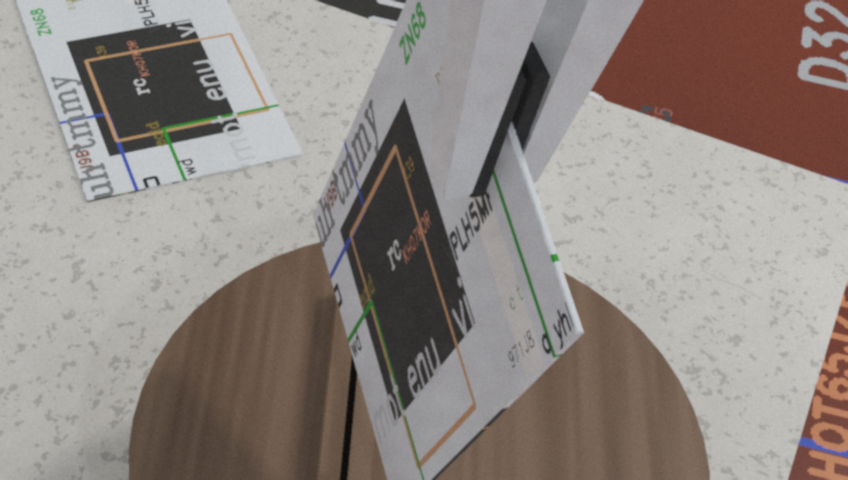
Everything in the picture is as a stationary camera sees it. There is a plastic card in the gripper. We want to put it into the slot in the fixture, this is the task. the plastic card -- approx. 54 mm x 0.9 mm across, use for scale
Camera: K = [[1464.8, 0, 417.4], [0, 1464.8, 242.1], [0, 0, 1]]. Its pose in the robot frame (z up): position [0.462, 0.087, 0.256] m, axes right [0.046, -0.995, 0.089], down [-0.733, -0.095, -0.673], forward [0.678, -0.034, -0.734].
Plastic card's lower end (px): (355, 358)
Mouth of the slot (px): (349, 412)
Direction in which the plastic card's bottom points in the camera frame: [-0.24, 0.40, 0.89]
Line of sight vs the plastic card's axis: 22.5 degrees
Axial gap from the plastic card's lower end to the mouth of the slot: 13.5 mm
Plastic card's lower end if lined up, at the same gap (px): (354, 365)
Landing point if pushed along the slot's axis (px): (351, 406)

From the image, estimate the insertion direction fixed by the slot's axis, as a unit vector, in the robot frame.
[0.00, 0.00, -1.00]

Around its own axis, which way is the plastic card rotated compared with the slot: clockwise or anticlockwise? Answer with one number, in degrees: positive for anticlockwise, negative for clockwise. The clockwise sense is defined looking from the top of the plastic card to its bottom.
22.3

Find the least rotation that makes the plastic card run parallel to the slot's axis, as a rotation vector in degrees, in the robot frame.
[-10, 18, 0]

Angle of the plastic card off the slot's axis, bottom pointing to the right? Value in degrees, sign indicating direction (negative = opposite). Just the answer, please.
-10.0

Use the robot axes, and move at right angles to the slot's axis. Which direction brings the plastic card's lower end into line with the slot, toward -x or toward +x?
-x

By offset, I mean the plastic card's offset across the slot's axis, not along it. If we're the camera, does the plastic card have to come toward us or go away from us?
toward us

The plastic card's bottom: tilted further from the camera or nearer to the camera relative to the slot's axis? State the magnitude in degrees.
17.7 degrees further

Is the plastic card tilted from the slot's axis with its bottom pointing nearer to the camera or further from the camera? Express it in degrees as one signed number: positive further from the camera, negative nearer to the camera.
17.7
